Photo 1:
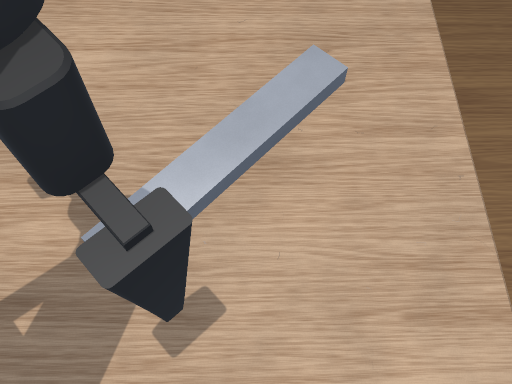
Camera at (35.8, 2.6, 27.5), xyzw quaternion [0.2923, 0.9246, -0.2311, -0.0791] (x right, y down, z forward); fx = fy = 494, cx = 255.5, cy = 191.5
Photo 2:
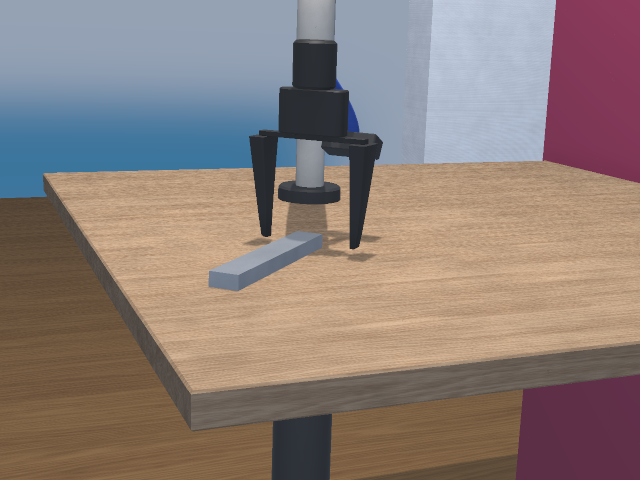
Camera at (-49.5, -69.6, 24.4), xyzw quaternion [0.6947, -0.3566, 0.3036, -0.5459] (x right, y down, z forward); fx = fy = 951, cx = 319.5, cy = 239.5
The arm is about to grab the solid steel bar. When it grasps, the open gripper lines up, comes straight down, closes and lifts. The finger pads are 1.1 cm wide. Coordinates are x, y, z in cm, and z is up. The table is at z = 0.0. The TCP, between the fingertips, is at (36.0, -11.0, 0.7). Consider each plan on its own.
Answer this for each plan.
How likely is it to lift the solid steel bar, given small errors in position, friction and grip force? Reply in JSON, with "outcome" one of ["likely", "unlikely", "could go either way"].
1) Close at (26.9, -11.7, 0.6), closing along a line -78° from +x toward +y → {"outcome": "likely"}
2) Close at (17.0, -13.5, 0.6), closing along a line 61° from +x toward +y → {"outcome": "unlikely"}
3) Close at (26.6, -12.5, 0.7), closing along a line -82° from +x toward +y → {"outcome": "likely"}
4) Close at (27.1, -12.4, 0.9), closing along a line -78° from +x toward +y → {"outcome": "likely"}
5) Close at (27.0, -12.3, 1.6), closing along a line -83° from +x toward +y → {"outcome": "could go either way"}
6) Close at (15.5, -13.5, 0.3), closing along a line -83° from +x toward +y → {"outcome": "unlikely"}
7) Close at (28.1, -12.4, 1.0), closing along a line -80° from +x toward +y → {"outcome": "likely"}
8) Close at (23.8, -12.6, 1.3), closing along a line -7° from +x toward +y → {"outcome": "unlikely"}
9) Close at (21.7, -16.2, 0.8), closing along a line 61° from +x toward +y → {"outcome": "unlikely"}
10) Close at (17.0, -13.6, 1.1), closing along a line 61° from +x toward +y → {"outcome": "unlikely"}
